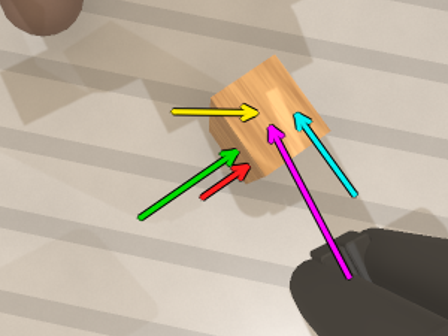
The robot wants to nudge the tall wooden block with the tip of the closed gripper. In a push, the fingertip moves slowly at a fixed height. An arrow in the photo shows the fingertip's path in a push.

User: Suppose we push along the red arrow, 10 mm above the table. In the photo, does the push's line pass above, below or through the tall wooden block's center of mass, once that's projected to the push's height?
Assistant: Below it

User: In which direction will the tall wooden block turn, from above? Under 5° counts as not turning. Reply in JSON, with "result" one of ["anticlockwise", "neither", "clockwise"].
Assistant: {"result": "anticlockwise"}
